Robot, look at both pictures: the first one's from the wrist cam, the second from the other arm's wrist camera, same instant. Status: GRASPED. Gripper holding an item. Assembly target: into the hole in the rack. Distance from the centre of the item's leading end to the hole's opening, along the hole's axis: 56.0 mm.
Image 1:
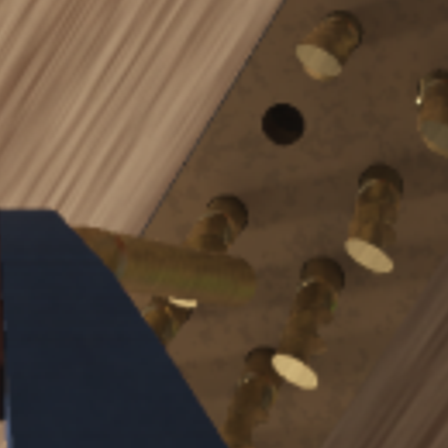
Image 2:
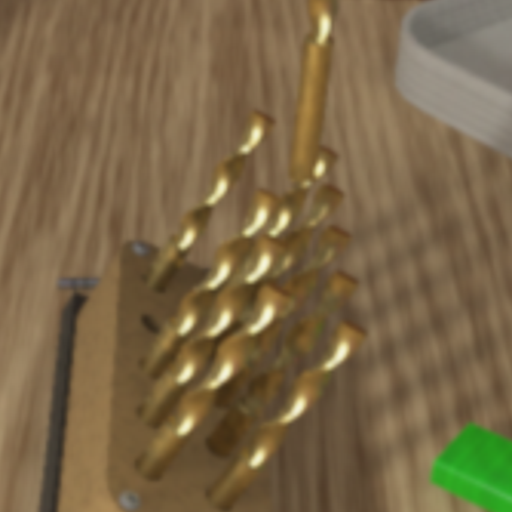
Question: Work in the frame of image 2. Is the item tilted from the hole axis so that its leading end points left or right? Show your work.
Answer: Leading end at (302, 178)
30 mm back along its center line: (318, 42)
If it were straight, that would be at (382, 64)
The difference has a component of 64.8 px left
At about 5.01 px/mm, that's 64.8 / 5.01 = 12.9 mm
Its rear end leans asin(12.9 / 30) = 25° that way, so its leading end points right
Answer: Right

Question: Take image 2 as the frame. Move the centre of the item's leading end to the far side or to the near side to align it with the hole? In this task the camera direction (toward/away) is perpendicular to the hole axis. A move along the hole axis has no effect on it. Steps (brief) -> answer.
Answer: Leading end at (302, 178), hole at (153, 324)
Gap along the axis ≈ 56.0 mm
Pushed straight in, it lands at (173, 362)
Its miss has a component of 19.1 px to the near side
Scale that way ≈ 2.21 px/mm
Offset = 19.1 / 2.21 = 8.6 mm
Answer: Far side

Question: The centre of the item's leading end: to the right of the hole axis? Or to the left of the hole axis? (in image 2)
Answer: Right

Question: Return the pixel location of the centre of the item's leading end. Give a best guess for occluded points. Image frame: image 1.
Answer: (236, 282)

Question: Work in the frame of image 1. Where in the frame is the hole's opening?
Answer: (283, 124)

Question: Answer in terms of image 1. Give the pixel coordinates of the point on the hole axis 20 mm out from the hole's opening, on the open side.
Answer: (271, 141)

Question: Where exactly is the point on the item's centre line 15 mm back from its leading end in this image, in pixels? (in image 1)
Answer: (175, 271)

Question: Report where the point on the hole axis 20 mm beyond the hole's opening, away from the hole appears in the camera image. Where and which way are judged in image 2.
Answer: (194, 262)

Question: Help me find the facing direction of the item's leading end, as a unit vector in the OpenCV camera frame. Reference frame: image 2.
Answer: [-0.07, 0.78, 0.62]

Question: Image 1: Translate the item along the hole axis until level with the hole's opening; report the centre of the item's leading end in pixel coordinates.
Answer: (278, 202)

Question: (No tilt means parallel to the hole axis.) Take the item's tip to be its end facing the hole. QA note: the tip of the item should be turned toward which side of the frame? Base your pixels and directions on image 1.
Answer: Left

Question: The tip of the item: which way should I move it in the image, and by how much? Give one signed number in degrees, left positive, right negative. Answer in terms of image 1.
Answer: 21°
